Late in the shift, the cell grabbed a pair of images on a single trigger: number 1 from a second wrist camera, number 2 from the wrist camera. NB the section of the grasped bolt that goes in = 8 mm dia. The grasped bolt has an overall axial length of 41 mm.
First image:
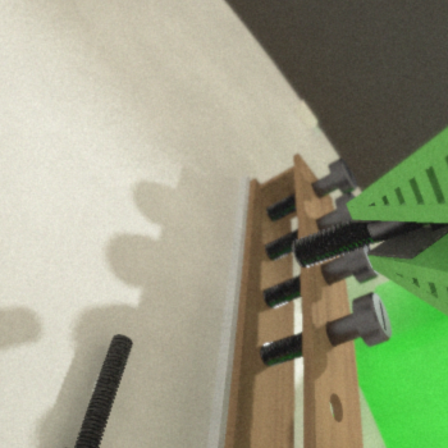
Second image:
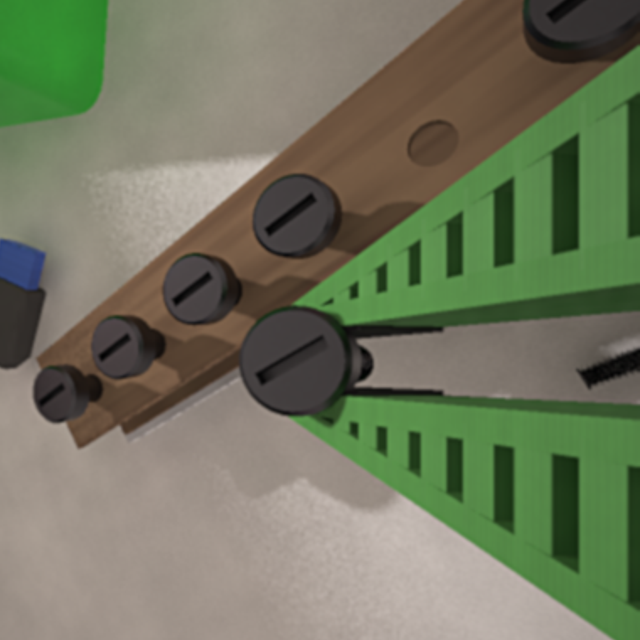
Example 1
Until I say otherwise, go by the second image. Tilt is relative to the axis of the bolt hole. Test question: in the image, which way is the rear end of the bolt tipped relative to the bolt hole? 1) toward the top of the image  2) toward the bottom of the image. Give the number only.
1
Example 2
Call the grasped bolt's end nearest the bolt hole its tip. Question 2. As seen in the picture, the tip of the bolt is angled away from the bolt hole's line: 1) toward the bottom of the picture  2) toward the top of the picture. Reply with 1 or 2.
1
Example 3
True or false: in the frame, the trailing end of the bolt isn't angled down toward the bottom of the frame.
True
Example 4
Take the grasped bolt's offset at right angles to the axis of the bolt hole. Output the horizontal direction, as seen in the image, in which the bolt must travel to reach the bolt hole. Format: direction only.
right
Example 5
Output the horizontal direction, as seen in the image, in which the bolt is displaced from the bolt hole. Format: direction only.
left
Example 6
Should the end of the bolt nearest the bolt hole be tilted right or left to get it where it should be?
right
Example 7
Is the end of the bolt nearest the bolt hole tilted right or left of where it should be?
left
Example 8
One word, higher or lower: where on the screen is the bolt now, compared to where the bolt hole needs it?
lower
